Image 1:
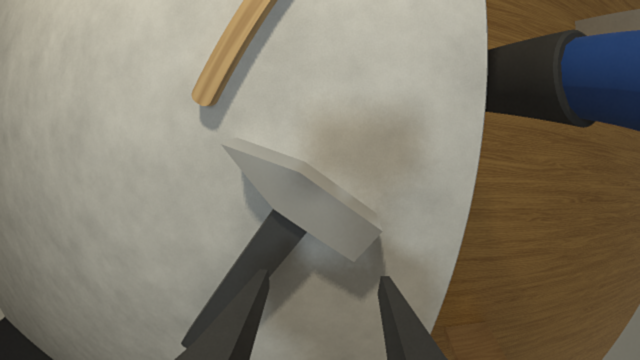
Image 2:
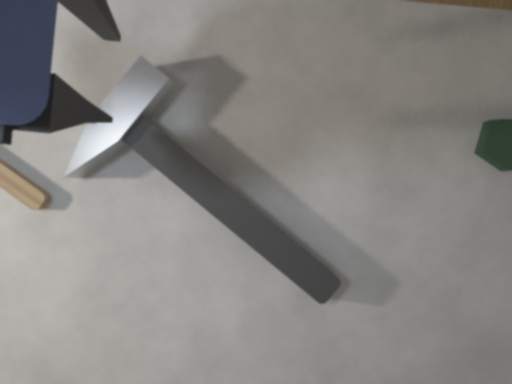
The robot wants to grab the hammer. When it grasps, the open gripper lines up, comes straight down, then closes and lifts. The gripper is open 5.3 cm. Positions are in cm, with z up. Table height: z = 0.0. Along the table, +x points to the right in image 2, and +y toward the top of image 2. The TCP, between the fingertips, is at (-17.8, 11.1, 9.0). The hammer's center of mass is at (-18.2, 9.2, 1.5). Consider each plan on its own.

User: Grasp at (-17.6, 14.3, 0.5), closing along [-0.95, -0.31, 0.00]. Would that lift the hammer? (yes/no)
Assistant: no

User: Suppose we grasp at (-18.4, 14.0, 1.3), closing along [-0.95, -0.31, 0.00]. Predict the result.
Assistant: It slips out as the fingers close.

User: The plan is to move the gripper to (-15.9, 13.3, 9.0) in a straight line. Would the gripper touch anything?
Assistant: No
